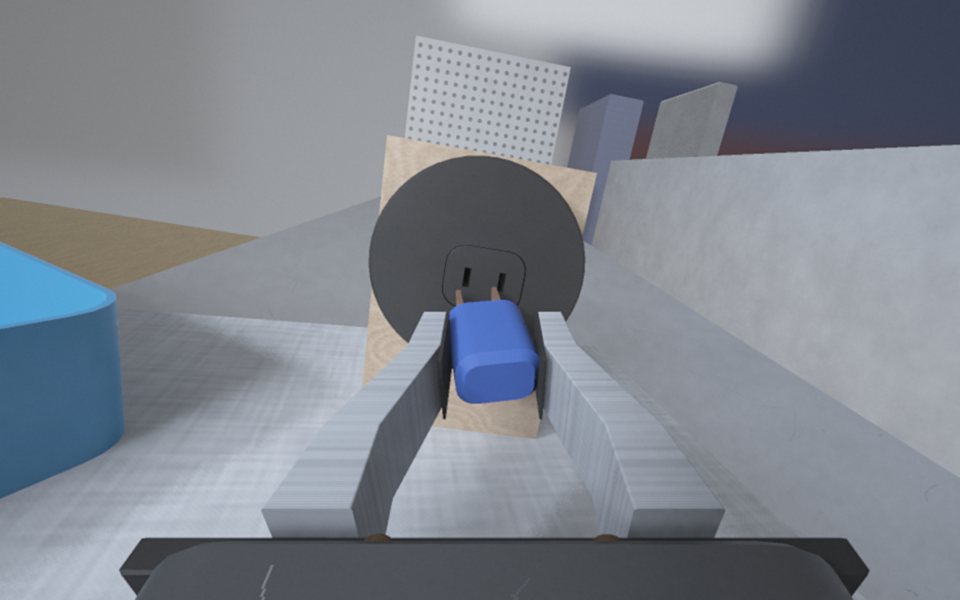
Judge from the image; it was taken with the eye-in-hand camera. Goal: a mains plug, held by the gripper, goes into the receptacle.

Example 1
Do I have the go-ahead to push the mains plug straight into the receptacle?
No. Tilt the mains plug's back end 6 degrees left and 14 degrees to the near side, pivoting on its tip. Roll it 11 degrees clockwise, as seen from its back end. Shift the mains plug 3.4 mm right and 4.6 mm to the near side. Then guide it straight in.
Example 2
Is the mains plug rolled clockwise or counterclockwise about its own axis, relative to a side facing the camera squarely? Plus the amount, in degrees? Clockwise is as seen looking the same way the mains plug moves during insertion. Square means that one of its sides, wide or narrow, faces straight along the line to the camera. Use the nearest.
13 degrees clockwise
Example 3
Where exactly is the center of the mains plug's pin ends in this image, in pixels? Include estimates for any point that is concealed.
[476, 295]
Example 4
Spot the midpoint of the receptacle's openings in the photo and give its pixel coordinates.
[484, 280]
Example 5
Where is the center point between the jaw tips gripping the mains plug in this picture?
[492, 340]
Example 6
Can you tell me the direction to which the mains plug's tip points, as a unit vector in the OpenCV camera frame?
[-0.17, -0.49, 0.85]
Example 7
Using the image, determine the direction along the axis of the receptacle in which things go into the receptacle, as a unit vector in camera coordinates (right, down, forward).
[-0.05, -0.28, 0.96]
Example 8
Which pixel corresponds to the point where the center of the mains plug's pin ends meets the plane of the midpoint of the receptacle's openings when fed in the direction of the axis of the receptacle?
[475, 293]
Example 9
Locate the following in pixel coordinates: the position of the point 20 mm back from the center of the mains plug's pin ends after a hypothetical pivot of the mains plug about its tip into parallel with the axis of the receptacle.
[477, 313]
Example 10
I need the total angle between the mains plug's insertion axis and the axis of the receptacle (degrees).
15
